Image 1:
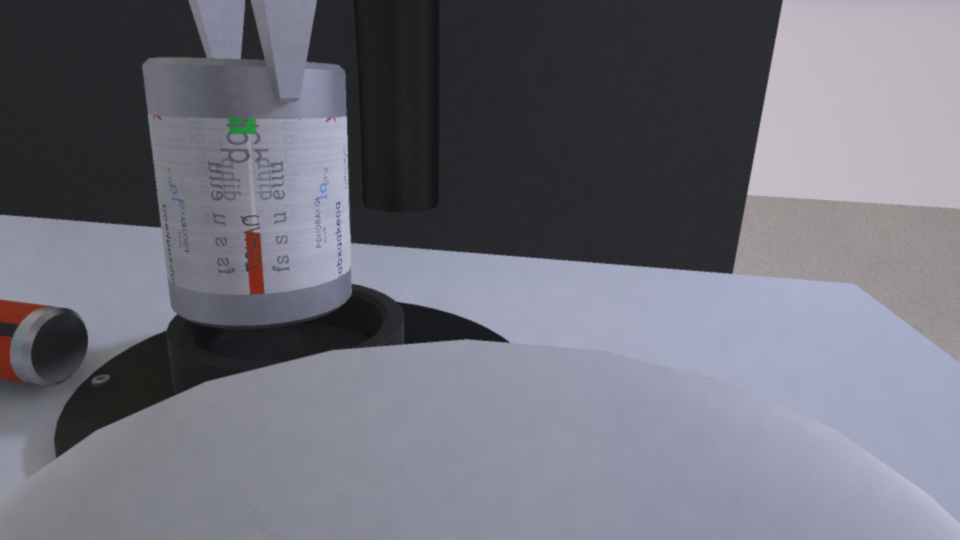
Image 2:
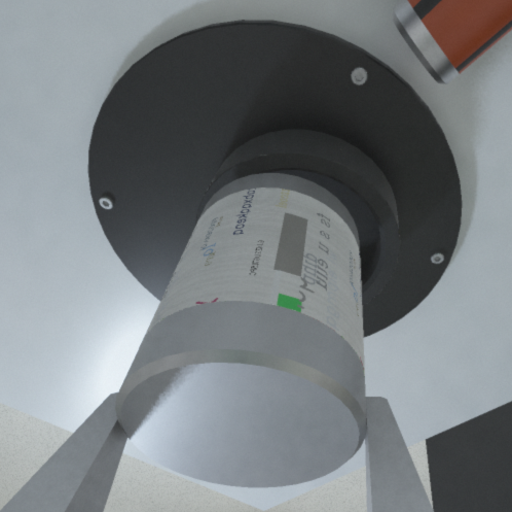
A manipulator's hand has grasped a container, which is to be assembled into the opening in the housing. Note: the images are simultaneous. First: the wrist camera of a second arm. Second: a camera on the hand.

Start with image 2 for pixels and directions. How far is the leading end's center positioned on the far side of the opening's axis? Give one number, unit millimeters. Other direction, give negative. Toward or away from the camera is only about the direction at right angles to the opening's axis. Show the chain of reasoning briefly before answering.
Image 2: leading end at (280, 243), opening at (298, 249)
Image 1: leading end at (265, 299), opening at (290, 316)
Let g be the gap along the axis, d the offset away from image 2's camera, and s the offset to the right in image 2
s ≈ -7.8 mm
In image 2 it looks -0.9 mm out along the axis: 0.6 g + 0.8 d + 0.03 s = -0.9
In image 1 it looks 7.1 mm out along the axis: 0.93 g + 0.03 d + 0.38 s = 7.1
Solving: g = 11.1 mm, d = -9.2 mm
Answer: -9.2

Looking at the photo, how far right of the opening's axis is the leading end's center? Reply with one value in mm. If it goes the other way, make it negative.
-7.8

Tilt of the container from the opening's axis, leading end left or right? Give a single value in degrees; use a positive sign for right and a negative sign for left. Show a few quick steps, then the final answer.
Leading end at (280, 243)
50 mm back along its center line: (262, 336)
If it were straight, that would be at (256, 335)
The difference has a component of 6.2 px right
At about 3.2 px/mm, that's 6.2 / 3.2 = 1.9 mm
Its tail end leans asin(1.9 / 50) = 2° that way, so its leading end points left
Answer: -2
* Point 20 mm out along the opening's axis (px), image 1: (287, 268)
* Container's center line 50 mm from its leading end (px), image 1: (255, 164)
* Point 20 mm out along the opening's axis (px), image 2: (292, 278)
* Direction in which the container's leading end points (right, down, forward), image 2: [0.01, -0.65, 0.76]
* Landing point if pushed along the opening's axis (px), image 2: (284, 227)
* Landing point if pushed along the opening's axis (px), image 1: (267, 326)
